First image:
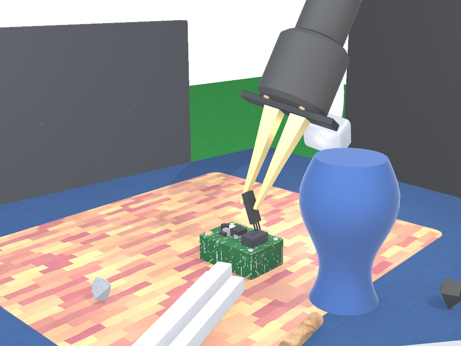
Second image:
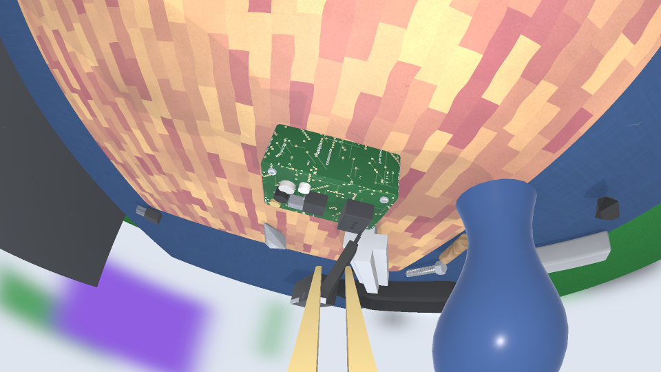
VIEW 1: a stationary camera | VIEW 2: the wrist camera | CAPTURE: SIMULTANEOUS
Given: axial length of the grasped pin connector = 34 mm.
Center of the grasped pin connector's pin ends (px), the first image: (258, 230)
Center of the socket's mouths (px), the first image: (254, 233)
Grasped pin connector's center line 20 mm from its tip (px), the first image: (251, 208)
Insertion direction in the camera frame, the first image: [0.00, 0.96, 0.29]
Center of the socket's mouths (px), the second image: (353, 225)
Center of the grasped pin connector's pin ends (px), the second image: (360, 234)
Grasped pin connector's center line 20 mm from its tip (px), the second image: (339, 268)
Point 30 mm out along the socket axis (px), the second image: (343, 285)
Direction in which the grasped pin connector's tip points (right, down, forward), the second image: [0.52, -0.71, 0.48]
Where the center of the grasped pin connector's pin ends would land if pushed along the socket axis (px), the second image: (361, 227)
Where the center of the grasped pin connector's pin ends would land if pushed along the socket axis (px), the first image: (258, 234)

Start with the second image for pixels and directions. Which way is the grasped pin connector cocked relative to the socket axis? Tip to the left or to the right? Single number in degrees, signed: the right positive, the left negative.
20

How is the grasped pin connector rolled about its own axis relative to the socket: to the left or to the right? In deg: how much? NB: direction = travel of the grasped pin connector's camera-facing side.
Unclear from this view: somewhere between 14° left and 14° right. A closer look or another angle would help.

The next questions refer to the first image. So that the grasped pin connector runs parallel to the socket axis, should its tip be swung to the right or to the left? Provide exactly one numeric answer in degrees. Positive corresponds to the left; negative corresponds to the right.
16

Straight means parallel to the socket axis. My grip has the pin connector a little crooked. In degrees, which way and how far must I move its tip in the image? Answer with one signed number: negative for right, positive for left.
16°

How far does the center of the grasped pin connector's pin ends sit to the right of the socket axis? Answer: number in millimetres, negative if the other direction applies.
3

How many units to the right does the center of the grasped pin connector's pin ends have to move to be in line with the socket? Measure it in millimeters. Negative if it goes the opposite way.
-3

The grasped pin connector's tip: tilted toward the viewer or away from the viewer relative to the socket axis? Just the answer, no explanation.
Toward

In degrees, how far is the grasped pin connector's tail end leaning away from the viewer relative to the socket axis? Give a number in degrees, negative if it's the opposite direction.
12
